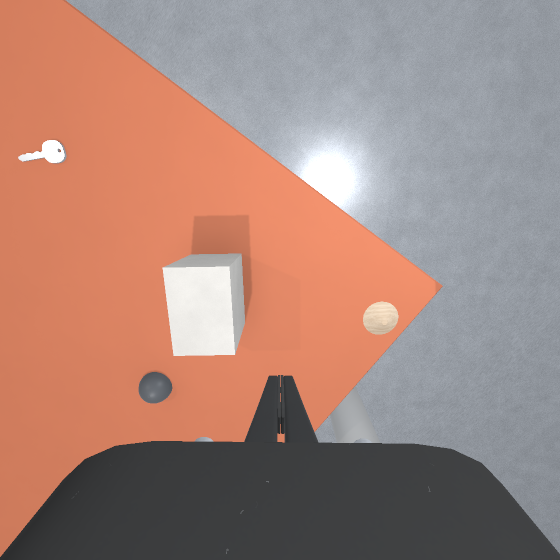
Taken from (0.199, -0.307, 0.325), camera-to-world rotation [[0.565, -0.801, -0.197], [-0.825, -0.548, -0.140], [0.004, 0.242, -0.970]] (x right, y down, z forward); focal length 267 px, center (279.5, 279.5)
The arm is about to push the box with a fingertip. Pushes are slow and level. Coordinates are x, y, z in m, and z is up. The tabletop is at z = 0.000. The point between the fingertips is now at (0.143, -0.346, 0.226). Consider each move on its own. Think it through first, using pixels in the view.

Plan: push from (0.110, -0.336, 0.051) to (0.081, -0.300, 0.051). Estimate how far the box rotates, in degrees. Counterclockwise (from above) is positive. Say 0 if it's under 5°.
Center of mass: (210, 299)
Path: (254, 299) to (212, 302)
Looking along the push, its line passes 0.001 m left of the center of mass.
That leaves almost no lever to turn it.
Answer: 0

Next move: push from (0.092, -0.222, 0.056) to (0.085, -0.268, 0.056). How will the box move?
Center of mass: (210, 299)
Path: (150, 254) to (186, 285)
Looking along the push, its line passes 0.001 m left of the center of mass.
The fingertip meets that side 45° from head-on, so it slides along it, and the force ends up left of the center of mass.
That turns it clockwise.
Answer: It slides, and turns clockwise by about 15° (seen from above).
